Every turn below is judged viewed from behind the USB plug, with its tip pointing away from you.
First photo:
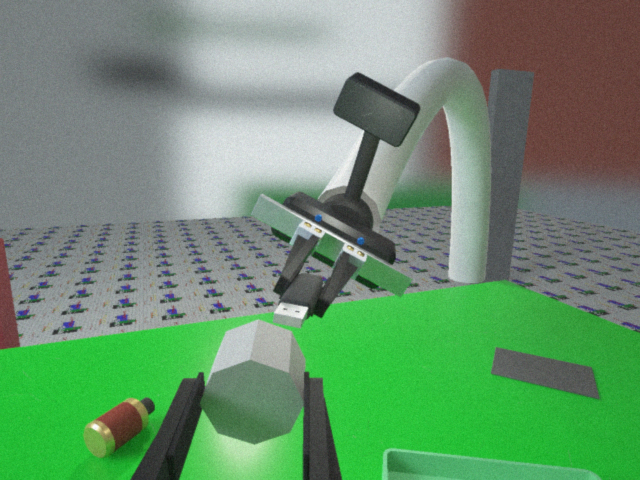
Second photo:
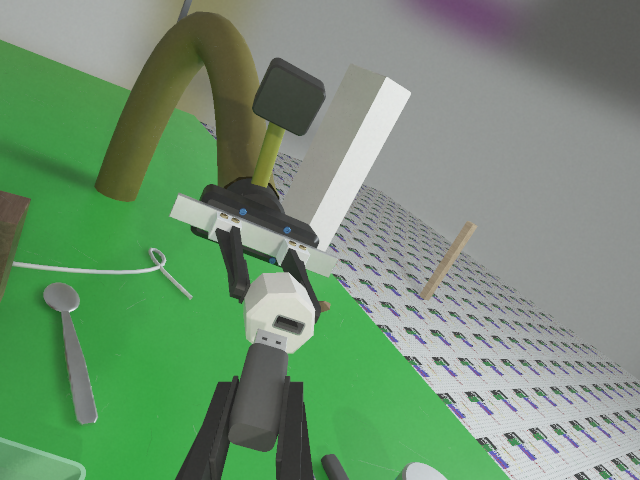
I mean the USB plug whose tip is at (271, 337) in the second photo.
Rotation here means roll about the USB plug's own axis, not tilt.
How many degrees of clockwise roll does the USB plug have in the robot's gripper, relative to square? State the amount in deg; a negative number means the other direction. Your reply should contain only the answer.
19
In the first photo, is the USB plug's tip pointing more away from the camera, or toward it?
toward
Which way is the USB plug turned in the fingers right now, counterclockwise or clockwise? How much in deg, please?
19 degrees clockwise
